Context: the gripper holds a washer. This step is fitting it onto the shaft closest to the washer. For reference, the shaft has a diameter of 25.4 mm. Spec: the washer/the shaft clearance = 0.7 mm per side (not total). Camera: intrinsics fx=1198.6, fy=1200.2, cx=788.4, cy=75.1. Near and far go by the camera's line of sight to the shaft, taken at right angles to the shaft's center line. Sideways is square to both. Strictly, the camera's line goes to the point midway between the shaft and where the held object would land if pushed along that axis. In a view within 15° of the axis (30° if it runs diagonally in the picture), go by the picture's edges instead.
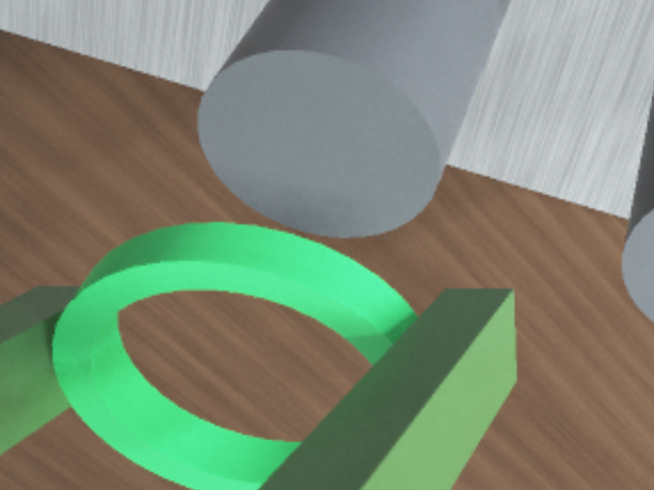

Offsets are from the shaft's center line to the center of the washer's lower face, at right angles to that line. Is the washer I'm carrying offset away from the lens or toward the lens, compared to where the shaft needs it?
It's offset away from the lens.

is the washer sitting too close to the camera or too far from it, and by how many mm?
too far from the camera, 6.0 mm

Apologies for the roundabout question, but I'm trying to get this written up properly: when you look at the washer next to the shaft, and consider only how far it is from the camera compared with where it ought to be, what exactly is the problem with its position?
It's too far from the camera

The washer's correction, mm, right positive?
-4.1 mm

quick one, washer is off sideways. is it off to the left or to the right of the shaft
to the right

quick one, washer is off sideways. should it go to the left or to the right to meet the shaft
to the left
